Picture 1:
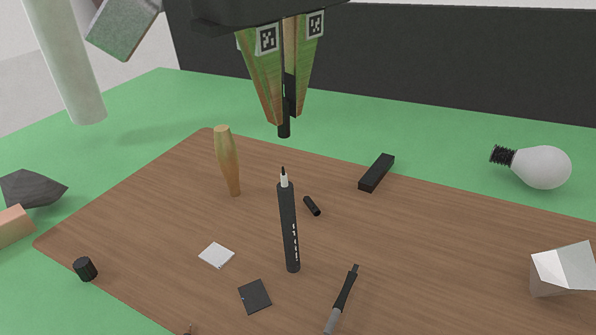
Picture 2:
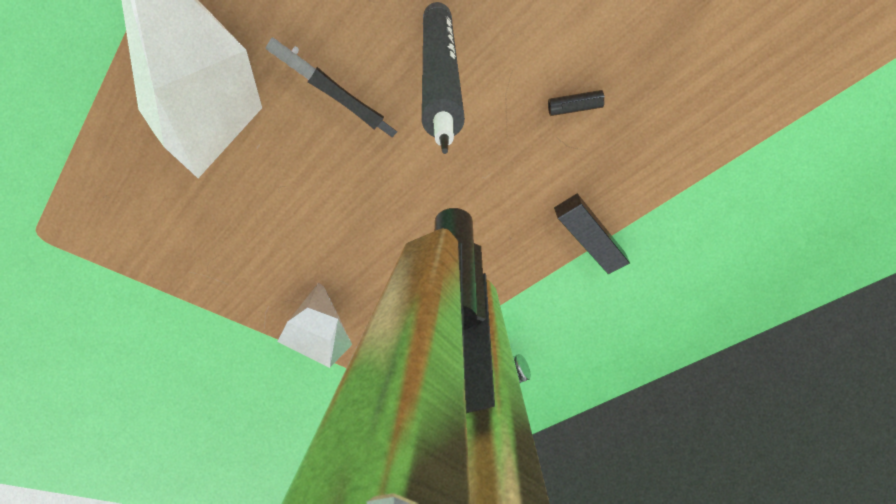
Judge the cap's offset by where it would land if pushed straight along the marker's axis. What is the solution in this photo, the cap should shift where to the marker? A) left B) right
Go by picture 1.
A
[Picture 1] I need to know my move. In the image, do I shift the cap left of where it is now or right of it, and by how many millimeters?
Left of it, 4 mm
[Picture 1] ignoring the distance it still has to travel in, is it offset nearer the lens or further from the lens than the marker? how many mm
further from the lens, 2 mm
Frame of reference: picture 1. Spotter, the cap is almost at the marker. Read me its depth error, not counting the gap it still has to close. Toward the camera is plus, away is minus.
-2 mm
